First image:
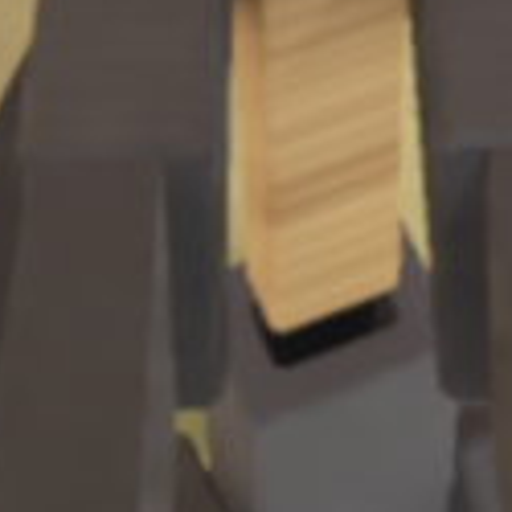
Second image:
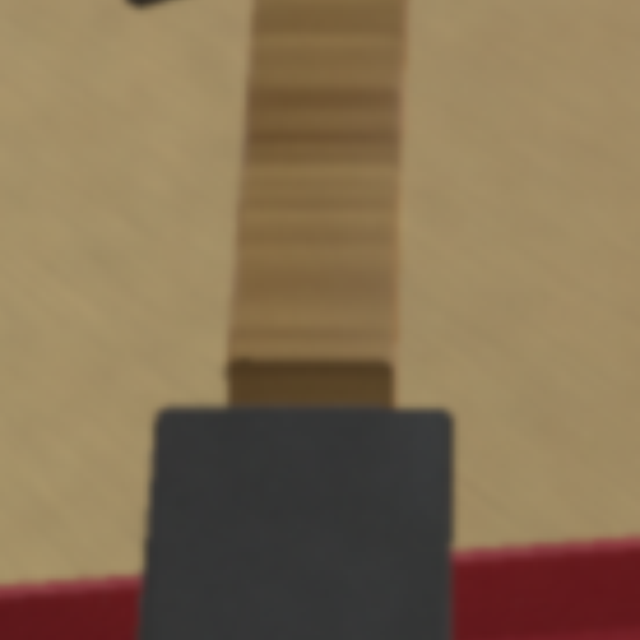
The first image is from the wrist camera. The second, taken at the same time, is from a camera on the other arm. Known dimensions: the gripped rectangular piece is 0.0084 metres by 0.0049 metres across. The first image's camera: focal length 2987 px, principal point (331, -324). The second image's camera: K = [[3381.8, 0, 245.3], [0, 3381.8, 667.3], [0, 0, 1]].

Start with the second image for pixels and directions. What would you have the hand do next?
It's lined up and straight, so slide it straight in.

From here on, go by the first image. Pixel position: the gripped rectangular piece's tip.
(322, 273)

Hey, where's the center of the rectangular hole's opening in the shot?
(324, 312)

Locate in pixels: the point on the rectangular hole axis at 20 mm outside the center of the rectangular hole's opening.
(320, 163)

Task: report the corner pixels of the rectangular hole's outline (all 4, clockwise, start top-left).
(245, 302), (371, 252), (404, 322), (276, 373)

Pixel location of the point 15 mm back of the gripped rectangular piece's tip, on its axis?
(321, 158)

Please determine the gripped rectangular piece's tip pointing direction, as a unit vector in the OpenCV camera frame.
[0.00, 0.60, 0.80]

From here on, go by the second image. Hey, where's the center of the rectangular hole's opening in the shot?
(307, 474)

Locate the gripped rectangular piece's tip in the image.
(310, 391)

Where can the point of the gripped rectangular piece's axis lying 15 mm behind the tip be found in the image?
(322, 176)

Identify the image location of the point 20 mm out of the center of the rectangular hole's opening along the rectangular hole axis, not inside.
(319, 179)

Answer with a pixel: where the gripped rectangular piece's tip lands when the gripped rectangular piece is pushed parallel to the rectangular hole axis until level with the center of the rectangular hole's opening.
(307, 475)

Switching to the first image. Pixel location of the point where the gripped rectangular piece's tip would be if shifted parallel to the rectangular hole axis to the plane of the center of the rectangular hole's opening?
(323, 311)
